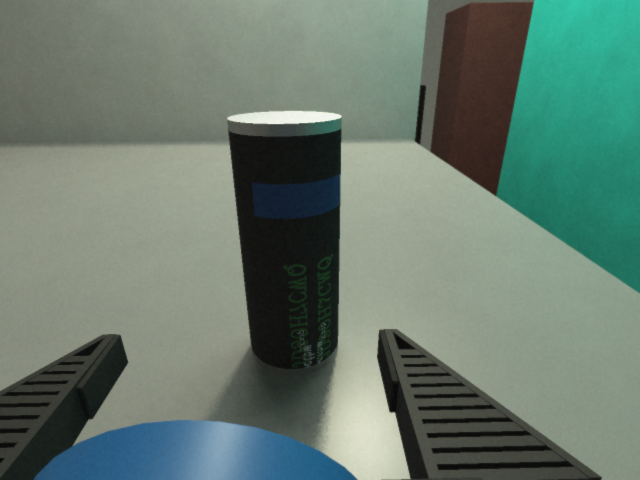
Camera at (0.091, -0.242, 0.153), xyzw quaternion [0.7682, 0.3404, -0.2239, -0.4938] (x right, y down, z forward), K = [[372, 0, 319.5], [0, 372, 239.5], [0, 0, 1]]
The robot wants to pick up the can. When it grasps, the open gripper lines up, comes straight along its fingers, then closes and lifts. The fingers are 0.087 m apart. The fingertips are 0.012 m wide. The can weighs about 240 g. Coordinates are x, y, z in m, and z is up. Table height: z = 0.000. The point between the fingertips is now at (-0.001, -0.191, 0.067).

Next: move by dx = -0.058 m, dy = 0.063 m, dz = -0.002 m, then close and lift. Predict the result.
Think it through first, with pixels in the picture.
Open fingertips: (214, 247) and (370, 244)
Their height above the table: 0.065 m
Way in: clear.
The fingers overlap it by 0.031 m from their tips.
Width at the pads: 0.052 m
Once gripped, the pads press on it head-on.
Weight: about 240 g
Center of mass: (290, 245)
The pads can hold that.
Answer: It's held firmly, and lifts cleanly.
